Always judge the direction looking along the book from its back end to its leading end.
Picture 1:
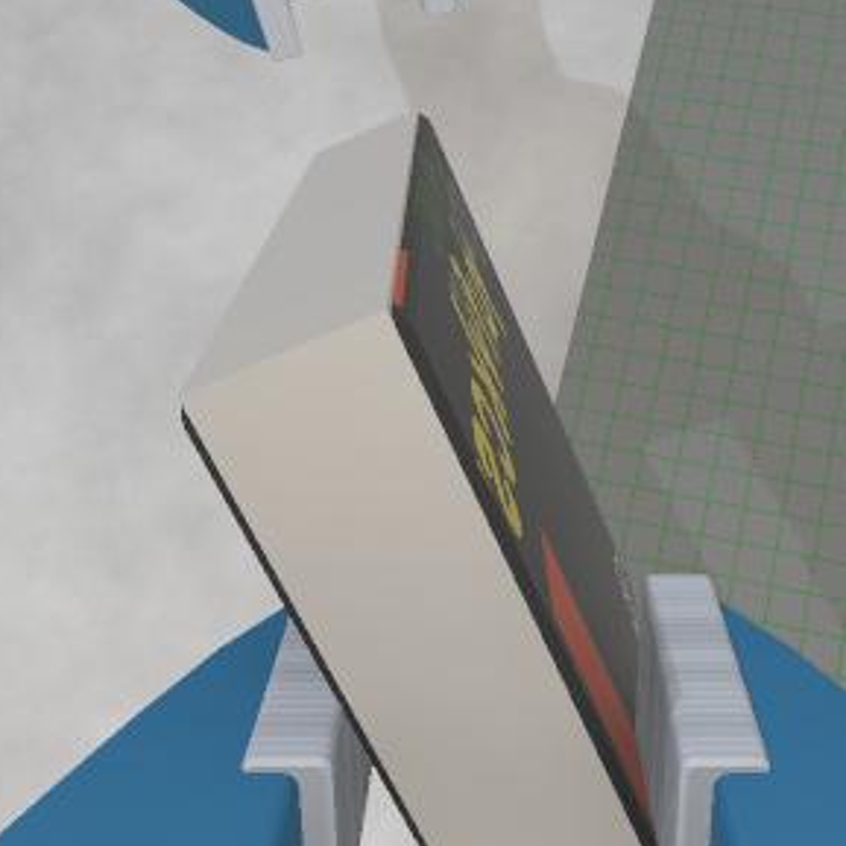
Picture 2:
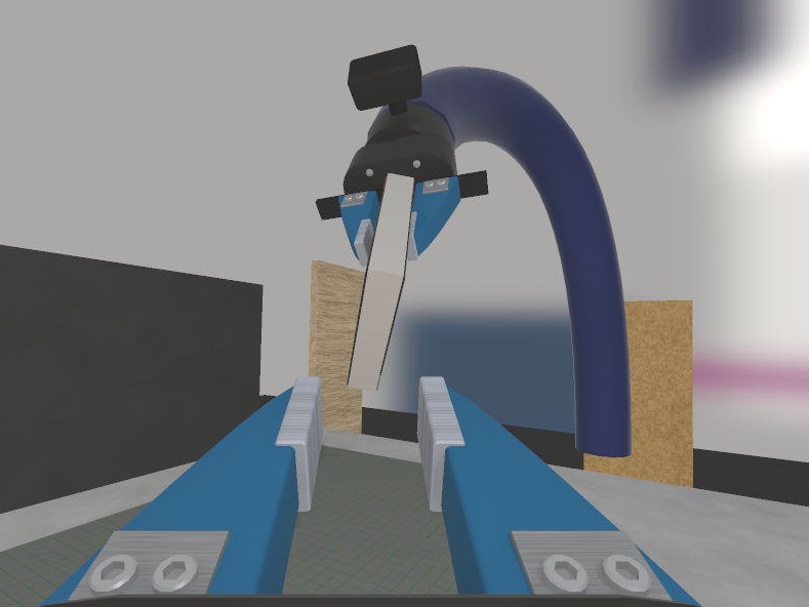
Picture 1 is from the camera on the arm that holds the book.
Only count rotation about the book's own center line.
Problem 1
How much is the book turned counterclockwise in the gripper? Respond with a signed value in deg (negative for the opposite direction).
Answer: +23
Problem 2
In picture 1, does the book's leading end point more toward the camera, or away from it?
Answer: Away
